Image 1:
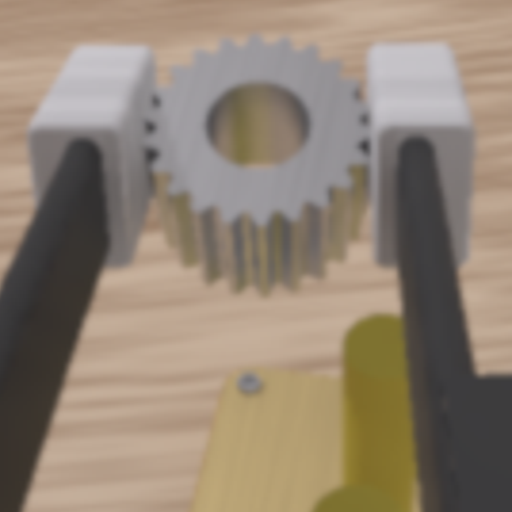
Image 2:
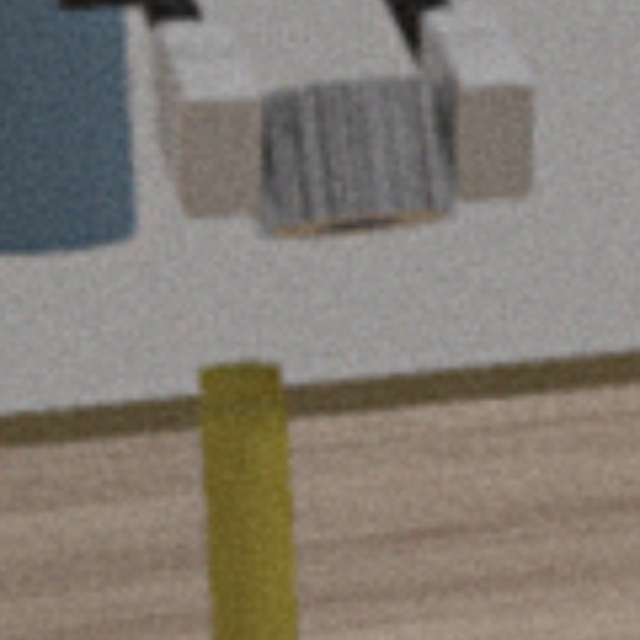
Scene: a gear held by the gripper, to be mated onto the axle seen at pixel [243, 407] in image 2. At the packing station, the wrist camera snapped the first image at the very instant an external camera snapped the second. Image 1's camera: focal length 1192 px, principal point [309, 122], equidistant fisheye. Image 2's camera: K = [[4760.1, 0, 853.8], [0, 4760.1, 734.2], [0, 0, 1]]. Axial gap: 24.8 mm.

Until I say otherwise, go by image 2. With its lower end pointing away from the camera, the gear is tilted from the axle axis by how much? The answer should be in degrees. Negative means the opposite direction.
-15
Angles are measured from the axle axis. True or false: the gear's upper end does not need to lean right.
false
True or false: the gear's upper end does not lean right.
true
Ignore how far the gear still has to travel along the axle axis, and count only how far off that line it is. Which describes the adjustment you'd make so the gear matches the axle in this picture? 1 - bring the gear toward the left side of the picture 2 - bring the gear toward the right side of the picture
1
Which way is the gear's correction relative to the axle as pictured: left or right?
Left
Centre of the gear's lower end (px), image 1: [261, 203]
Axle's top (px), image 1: [384, 345]
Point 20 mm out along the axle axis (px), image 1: [389, 248]
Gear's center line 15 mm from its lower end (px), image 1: [258, 139]
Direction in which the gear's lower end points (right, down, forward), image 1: [-0.01, 0.57, 0.82]
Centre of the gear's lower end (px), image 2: [358, 225]
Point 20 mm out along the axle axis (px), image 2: [236, 263]
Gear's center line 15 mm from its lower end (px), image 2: [345, 116]
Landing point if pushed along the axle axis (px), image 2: [366, 403]
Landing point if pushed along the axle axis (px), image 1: [269, 326]
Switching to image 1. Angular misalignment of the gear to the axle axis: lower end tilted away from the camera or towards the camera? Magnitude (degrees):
Away, 15 deg
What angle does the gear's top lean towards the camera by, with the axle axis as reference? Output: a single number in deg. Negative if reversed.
15
